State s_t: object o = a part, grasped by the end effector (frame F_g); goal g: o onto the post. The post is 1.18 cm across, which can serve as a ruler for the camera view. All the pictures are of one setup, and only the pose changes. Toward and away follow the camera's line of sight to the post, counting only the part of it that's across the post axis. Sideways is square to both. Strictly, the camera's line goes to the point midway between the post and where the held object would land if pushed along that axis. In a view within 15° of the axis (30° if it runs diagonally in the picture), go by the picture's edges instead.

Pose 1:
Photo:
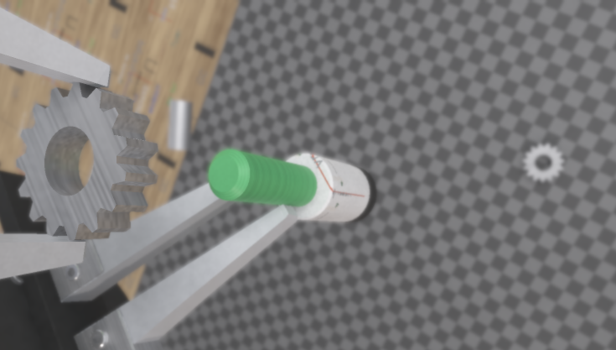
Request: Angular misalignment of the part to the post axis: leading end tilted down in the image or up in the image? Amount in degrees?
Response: 1.1° up

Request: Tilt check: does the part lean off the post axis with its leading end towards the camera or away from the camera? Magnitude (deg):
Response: 1.7° away

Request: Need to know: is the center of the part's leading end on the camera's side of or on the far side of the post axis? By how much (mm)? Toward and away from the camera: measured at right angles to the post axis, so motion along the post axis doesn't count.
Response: 7.9 mm to the far side

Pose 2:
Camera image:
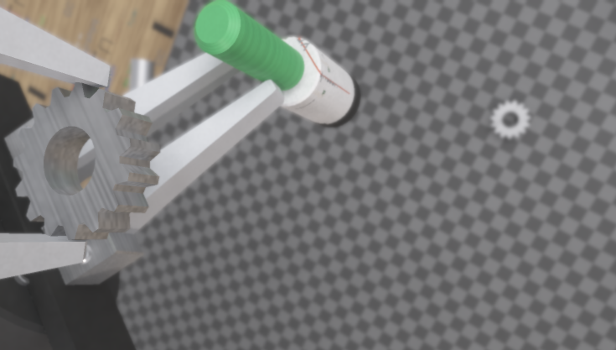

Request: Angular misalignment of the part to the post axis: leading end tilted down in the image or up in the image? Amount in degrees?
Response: 0.0°

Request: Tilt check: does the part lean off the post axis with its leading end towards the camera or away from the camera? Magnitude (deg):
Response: 0.4° towards

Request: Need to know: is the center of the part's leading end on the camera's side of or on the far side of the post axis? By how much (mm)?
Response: 0.2 mm to the far side

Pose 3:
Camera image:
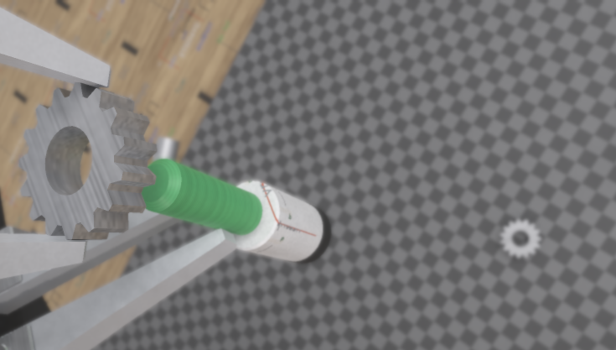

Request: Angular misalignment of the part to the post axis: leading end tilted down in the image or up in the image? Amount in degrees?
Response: 8.8° up

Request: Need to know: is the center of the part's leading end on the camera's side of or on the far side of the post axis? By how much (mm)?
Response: 0.1 mm to the camera's side

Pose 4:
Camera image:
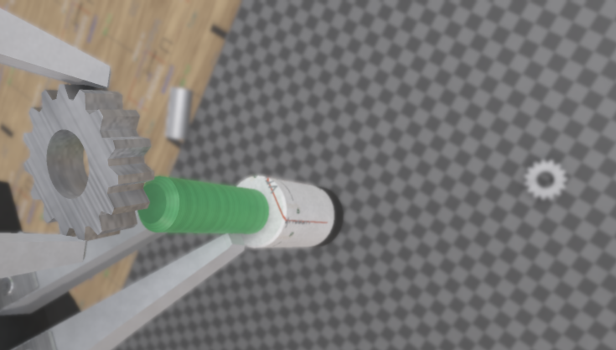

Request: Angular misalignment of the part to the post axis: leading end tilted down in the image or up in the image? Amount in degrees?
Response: 11.9° up

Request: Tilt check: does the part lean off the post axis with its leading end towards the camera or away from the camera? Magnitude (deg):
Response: 3.3° towards

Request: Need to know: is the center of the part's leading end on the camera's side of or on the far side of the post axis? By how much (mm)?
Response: 1.9 mm to the far side

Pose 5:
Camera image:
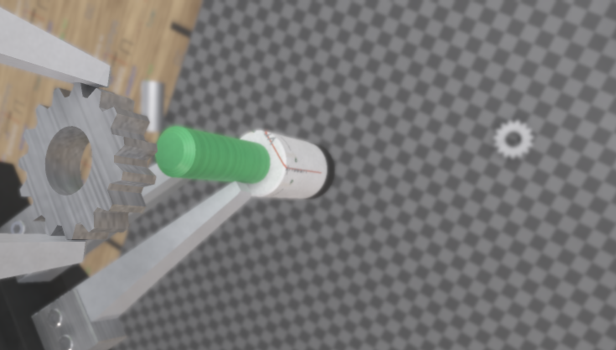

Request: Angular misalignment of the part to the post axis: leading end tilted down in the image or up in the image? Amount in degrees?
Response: 2.4° down

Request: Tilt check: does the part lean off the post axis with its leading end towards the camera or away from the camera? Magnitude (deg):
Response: 2.5° towards

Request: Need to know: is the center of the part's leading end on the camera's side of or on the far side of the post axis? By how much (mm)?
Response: 3.3 mm to the camera's side

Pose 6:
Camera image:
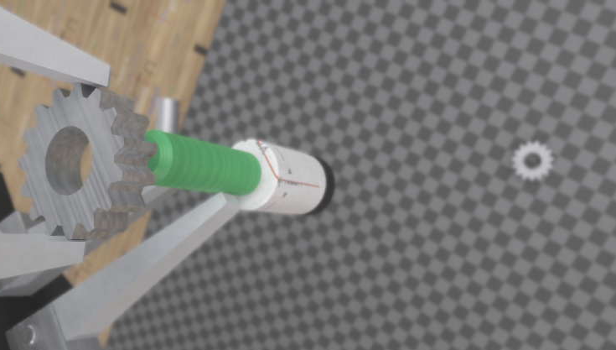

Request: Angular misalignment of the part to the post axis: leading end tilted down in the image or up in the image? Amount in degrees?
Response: 0.0°

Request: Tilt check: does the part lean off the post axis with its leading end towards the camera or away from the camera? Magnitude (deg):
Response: 0.0°

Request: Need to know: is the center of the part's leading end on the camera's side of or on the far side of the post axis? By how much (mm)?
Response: 1.8 mm to the camera's side

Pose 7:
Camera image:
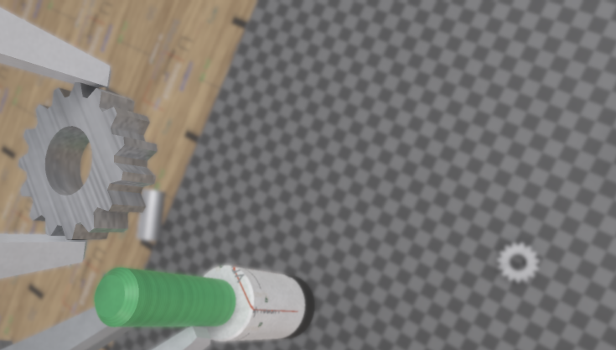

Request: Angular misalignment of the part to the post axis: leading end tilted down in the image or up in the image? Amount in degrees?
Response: 8.2° up

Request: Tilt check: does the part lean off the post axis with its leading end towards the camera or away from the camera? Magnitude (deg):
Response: 0.1° towards

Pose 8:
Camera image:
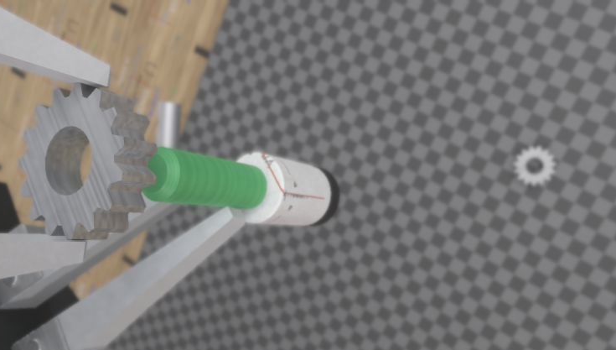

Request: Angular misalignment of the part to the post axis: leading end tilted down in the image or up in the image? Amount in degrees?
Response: 0.0°

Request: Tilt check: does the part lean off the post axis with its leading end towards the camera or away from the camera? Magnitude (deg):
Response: 0.0°

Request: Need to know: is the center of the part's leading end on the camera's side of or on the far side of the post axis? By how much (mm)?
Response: 0.0 mm
